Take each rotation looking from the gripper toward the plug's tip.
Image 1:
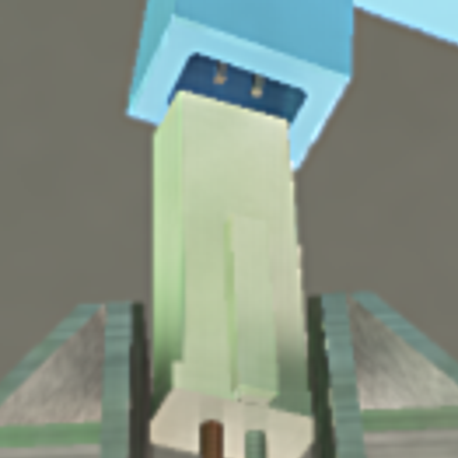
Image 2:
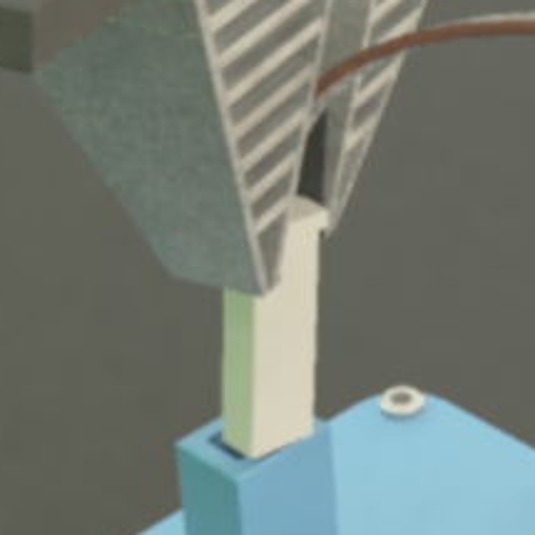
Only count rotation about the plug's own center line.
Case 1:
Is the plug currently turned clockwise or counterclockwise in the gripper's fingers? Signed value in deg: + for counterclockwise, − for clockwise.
-24

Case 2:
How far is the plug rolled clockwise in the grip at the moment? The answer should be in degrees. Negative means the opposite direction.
24

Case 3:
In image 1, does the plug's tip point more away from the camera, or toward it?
Away
